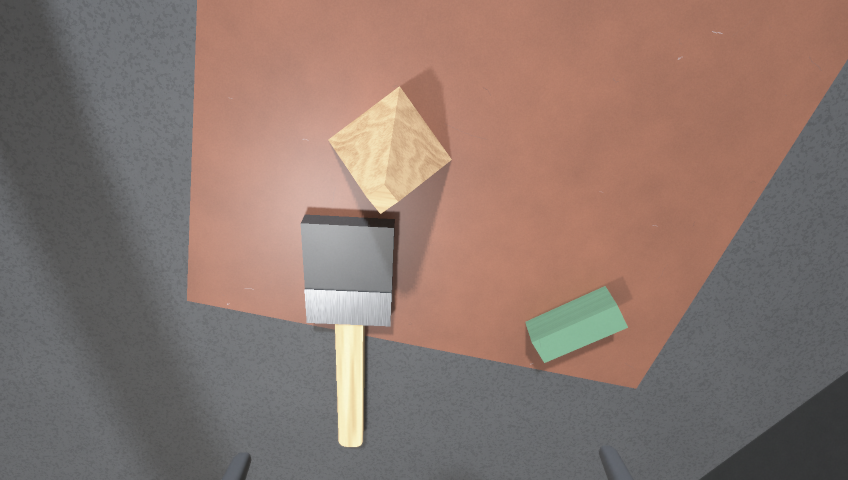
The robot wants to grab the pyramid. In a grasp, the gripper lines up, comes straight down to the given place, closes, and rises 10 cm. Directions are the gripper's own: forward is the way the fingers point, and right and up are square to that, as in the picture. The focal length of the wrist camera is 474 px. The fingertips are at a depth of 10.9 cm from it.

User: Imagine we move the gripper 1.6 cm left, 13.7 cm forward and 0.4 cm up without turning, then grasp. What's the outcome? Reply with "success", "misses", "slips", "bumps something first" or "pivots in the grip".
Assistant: slips

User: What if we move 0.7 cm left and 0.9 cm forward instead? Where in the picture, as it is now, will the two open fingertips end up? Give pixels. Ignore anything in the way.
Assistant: (234, 424) and (559, 418)

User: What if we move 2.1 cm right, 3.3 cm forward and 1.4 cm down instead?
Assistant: (361, 391) and (622, 386)

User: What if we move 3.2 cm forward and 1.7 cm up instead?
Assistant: (275, 312) and (570, 307)

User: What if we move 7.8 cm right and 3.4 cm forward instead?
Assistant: (551, 351) and (824, 346)

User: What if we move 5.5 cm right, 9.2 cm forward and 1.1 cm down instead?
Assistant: (459, 277) and (653, 273)
